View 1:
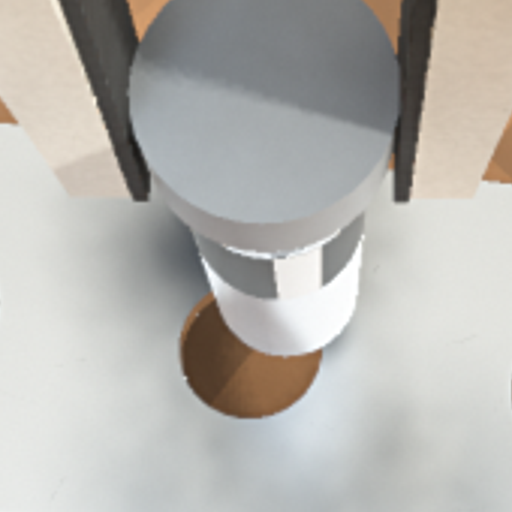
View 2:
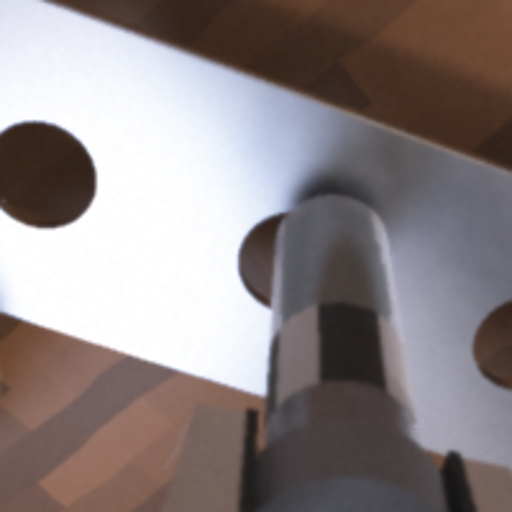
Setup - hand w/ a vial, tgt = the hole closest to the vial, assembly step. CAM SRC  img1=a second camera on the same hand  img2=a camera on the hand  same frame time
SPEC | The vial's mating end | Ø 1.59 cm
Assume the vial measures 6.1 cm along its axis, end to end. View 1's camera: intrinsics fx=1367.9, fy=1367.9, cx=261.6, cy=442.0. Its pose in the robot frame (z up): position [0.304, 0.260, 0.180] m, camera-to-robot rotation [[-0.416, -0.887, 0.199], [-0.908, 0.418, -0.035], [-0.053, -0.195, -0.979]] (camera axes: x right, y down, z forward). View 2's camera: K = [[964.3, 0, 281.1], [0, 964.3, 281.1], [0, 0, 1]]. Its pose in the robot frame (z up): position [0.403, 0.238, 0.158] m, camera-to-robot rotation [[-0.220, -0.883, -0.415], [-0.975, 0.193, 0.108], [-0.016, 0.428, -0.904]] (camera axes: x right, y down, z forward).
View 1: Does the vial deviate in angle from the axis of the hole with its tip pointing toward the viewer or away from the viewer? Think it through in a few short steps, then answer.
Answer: Tip at (286, 289)
50 mm back along its center line: (269, 142)
If it were straight, that would be at (264, 94)
The difference has a component of 47.4 px toward the viewer
At about 11.94 px/mm, that's 47.4 / 11.94 = 4.0 mm
Its back end leans asin(4.0 / 50) = 5° that way, so its tip points away from the viewer
Final answer: away
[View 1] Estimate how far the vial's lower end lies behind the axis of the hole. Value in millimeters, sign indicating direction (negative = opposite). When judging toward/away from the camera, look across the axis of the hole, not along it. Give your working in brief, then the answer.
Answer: View 1: tip at (286, 289), hole at (250, 348)
View 2: tip at (331, 242), hole at (292, 263)
Let g be the gap along the axis, d the offset away from view 1's camera, and s the offset to the right in view 1
s ≈ 5.2 mm
In view 1 it looks 5.7 mm out along the axis: 0.27 g + 0.96 d - 0.06 s = 5.7
In view 2 it looks -3.1 mm out along the axis: 0.41 g - 0.91 d + 0.04 s = -3.1
Solving: g = 3.6 mm, d = 5.3 mm
Final answer: 5.3
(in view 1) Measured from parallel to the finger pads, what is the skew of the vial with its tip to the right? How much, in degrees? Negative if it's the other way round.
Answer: -1
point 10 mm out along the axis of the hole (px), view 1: (244, 324)
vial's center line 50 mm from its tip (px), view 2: (341, 478)
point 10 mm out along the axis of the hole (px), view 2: (292, 293)
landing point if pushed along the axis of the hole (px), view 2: (330, 233)
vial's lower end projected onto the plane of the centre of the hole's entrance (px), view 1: (287, 298)
